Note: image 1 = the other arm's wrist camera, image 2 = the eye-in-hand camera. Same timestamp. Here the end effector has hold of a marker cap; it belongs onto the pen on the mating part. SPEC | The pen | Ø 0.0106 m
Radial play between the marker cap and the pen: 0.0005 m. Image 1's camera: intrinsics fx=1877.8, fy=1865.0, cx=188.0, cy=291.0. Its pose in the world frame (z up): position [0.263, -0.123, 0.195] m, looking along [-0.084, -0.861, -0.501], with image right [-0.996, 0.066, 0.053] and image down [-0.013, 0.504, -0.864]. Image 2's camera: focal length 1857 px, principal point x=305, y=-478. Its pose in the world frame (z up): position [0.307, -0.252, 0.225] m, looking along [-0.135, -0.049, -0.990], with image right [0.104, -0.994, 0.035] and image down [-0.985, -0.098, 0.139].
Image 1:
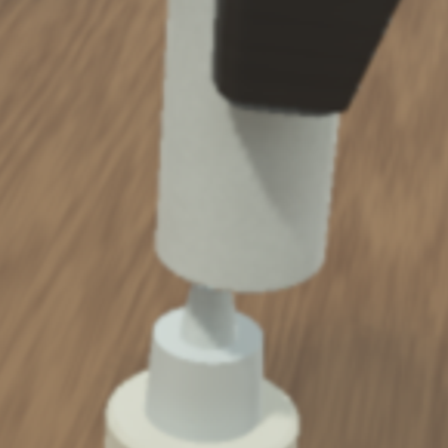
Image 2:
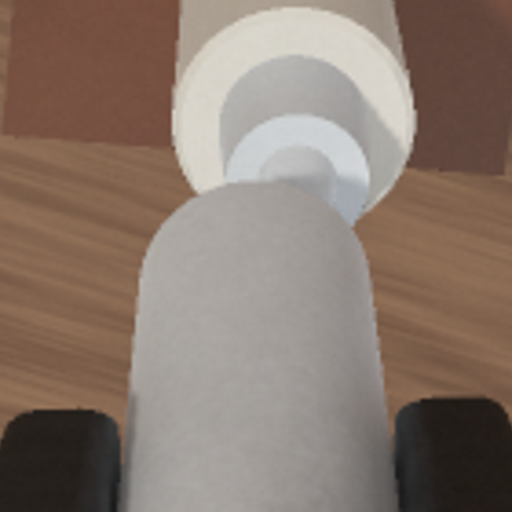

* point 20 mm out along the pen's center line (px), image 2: x=312, y=420

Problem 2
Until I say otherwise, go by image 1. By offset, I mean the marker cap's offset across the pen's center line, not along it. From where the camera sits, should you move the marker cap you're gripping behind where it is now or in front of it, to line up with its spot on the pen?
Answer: Behind

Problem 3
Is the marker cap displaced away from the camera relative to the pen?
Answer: No
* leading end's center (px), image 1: x=239, y=252
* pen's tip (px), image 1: x=211, y=281
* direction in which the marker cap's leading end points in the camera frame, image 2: [-0.04, -0.14, 0.99]
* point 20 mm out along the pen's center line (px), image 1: x=226, y=66
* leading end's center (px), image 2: x=255, y=286
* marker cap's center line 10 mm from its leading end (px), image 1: x=248, y=144
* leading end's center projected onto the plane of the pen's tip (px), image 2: x=254, y=248

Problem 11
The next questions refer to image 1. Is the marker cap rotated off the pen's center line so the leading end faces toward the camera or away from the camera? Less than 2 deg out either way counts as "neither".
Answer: neither
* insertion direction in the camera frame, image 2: [-0.04, -0.14, 0.99]
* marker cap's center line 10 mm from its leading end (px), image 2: x=256, y=384

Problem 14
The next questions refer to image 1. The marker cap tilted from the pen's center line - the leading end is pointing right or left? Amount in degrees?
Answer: 0.0 deg
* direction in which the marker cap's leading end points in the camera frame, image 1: [-0.05, 0.86, 0.50]
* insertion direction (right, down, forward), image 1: [-0.05, 0.86, 0.50]
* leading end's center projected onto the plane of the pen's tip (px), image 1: x=236, y=297
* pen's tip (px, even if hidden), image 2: x=300, y=224
